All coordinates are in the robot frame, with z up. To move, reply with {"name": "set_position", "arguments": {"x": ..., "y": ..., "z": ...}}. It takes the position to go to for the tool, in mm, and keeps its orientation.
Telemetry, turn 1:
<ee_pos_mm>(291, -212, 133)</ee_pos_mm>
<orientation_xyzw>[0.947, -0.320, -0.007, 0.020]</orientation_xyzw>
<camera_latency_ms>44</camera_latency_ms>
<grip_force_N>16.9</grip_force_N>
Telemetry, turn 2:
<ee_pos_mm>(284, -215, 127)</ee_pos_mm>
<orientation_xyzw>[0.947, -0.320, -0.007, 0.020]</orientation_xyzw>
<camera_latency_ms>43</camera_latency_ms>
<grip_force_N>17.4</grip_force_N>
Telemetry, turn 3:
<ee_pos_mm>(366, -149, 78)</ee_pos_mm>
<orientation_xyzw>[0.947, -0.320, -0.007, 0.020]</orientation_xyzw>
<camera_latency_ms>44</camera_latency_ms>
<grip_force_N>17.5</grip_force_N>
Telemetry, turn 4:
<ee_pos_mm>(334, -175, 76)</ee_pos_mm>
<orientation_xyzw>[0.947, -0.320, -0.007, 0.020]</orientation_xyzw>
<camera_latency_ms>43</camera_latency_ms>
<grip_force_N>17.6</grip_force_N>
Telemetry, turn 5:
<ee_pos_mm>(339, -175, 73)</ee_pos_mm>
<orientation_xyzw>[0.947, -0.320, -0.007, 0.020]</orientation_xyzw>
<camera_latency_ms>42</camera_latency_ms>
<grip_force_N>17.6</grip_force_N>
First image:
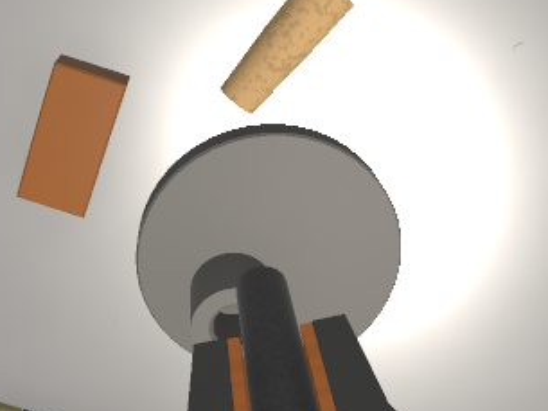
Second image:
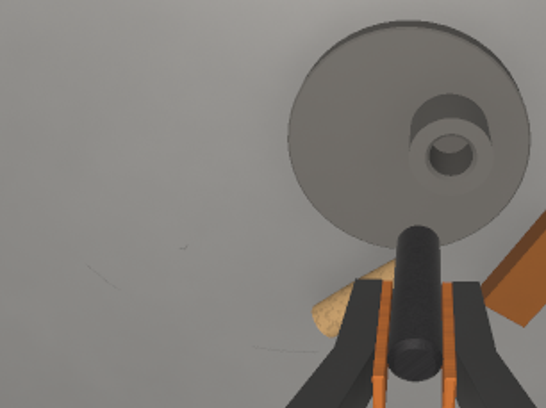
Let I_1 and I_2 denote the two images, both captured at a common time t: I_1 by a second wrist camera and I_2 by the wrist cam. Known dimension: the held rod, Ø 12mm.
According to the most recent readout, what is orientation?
[0.947, -0.320, -0.007, 0.020]
